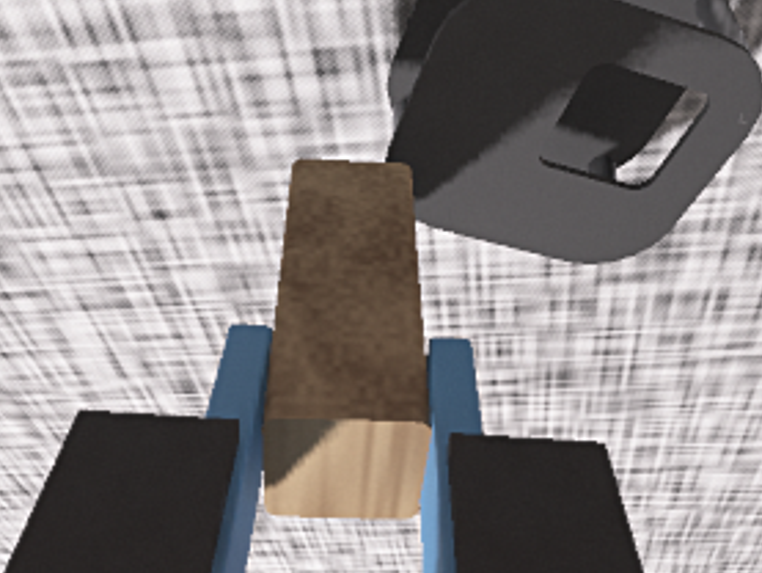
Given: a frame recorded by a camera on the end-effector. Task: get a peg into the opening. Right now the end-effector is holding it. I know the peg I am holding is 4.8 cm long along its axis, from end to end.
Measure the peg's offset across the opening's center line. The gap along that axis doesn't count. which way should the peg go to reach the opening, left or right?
right

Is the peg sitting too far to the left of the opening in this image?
Yes

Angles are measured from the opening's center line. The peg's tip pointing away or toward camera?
away

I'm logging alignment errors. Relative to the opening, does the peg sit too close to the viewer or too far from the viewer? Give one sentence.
It sits too far from the viewer.

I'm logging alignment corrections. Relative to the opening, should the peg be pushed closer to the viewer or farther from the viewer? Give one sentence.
It should be pushed closer to the viewer.

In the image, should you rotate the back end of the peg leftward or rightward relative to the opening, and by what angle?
Leftward, 4°

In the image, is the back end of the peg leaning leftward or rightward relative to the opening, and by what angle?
Rightward, 4°

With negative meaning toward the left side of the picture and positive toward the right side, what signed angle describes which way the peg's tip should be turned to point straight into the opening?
+4°

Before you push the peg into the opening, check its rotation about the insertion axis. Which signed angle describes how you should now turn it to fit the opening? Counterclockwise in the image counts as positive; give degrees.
-14°

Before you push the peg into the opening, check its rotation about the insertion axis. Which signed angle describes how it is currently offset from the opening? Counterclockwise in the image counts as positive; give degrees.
+14°

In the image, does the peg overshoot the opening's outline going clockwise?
No.
